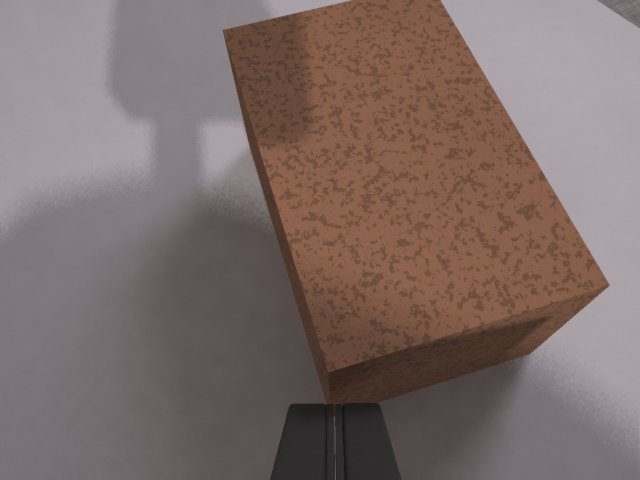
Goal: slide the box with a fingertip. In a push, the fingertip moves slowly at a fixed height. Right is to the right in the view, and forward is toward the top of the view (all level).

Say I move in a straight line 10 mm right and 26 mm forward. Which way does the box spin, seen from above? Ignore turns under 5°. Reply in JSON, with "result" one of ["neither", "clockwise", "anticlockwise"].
{"result": "neither"}

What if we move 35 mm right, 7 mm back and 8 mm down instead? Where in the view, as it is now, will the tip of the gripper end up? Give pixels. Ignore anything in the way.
[491, 460]

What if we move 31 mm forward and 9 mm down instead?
[333, 303]
